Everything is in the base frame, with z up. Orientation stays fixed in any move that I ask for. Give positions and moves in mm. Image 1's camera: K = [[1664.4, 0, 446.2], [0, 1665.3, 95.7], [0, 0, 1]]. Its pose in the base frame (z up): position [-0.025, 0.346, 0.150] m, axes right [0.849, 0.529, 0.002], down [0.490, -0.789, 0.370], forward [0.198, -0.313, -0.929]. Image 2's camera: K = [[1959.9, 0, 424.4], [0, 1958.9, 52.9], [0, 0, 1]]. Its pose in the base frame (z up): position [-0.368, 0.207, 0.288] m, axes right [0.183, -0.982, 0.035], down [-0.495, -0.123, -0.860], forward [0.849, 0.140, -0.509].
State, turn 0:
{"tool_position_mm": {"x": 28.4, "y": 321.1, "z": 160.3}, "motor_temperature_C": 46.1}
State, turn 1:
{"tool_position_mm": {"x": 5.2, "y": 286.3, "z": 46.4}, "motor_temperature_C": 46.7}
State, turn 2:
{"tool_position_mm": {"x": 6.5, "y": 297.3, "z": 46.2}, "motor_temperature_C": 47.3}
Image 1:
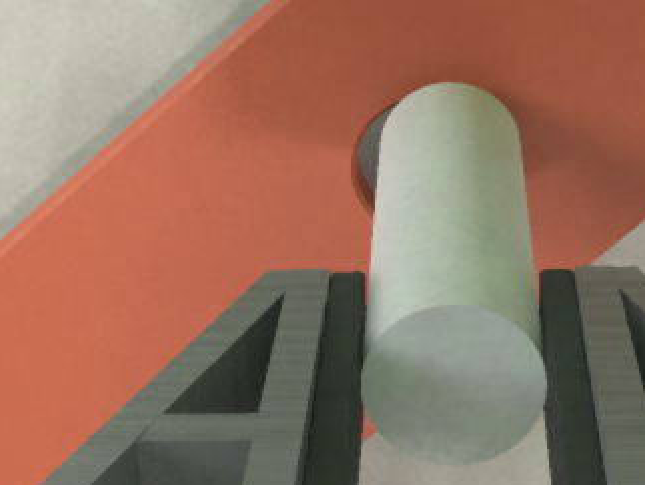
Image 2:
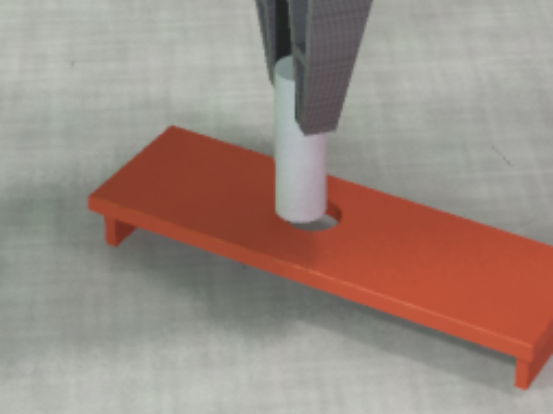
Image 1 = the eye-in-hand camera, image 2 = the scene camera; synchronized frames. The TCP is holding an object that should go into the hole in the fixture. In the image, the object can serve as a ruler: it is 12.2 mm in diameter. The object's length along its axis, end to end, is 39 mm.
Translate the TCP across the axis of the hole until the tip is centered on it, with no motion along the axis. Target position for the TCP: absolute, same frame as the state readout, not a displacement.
{"x": 6.4, "y": 294.1, "z": 46.2}
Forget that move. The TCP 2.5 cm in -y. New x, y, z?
{"x": 6.5, "y": 272.3, "z": 46.2}
